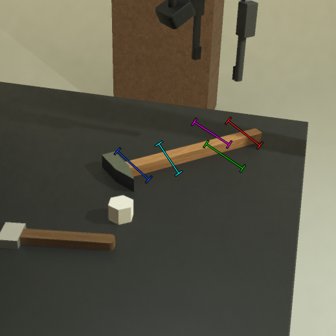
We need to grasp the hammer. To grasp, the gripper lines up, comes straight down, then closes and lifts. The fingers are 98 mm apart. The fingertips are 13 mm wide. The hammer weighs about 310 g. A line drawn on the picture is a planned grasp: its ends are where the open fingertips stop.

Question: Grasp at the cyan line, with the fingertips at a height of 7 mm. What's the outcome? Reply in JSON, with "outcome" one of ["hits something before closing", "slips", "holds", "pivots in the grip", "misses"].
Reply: {"outcome": "pivots in the grip"}
